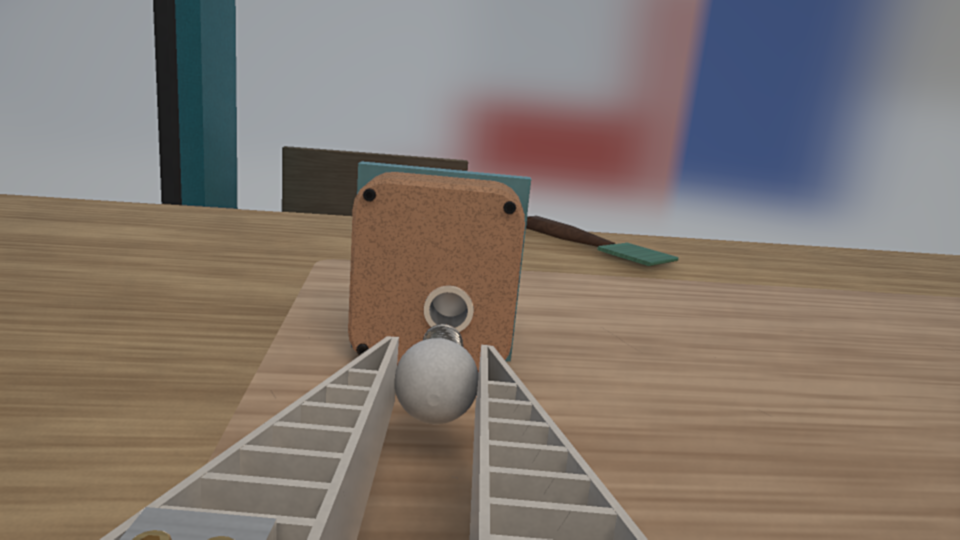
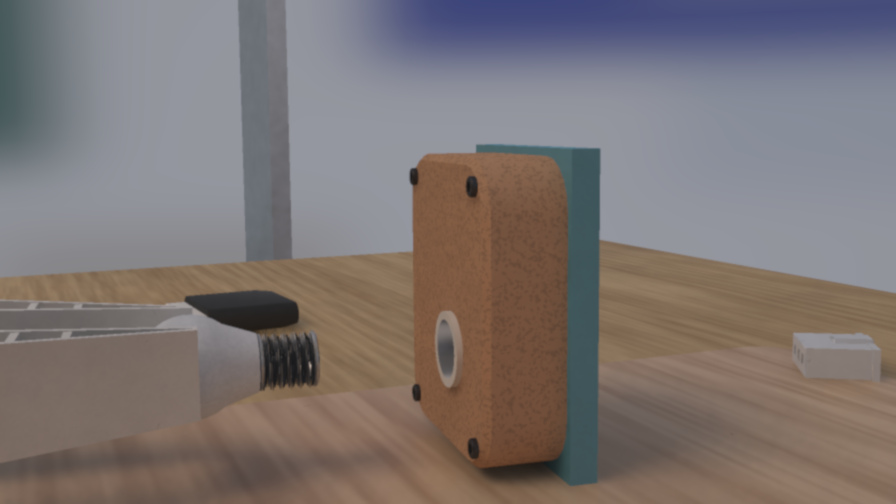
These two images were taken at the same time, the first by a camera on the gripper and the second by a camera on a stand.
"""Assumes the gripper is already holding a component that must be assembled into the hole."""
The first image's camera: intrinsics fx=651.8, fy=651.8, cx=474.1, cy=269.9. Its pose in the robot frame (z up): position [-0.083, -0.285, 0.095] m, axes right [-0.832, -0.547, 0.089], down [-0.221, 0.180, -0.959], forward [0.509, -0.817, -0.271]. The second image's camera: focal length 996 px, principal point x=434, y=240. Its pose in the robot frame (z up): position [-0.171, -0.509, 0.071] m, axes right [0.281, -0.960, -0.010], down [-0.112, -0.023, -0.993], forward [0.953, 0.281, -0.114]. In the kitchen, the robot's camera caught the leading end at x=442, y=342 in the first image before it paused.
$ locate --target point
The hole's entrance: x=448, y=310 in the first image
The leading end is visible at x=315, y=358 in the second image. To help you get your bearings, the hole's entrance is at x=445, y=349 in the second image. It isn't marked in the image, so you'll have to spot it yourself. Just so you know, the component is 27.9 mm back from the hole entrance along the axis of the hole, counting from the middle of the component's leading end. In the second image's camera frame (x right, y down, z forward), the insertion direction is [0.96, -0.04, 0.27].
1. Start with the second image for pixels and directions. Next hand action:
It's lined up and straight, so push it straight in.
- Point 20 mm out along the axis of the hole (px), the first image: x=444, y=332
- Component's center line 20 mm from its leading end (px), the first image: x=438, y=372
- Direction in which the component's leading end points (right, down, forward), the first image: [0.01, -0.27, 0.96]
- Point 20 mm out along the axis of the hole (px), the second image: x=353, y=355
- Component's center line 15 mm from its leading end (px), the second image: x=241, y=363
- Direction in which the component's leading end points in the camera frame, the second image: [0.96, -0.04, 0.28]
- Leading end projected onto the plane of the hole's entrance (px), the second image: x=445, y=349
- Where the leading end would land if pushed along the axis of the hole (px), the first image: x=448, y=310
